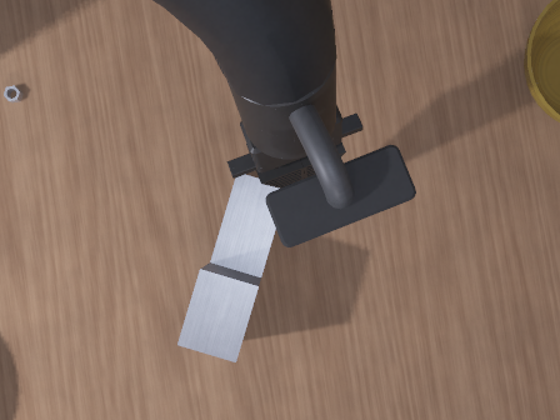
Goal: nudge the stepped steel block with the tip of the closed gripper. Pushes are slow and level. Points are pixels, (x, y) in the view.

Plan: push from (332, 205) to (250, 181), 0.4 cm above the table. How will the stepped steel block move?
It slides, and turns counterclockwise by about 20° (seen from above).
